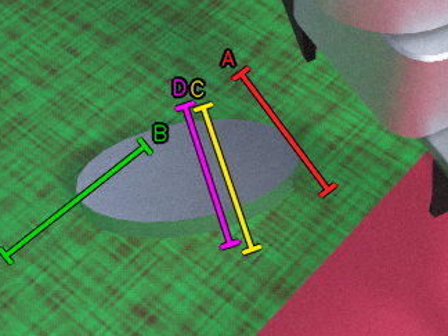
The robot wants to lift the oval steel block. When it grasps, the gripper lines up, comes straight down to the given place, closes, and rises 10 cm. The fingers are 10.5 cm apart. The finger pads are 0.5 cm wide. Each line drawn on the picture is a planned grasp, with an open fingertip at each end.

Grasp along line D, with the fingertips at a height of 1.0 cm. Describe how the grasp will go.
It's held firmly, and lifts cleanly.
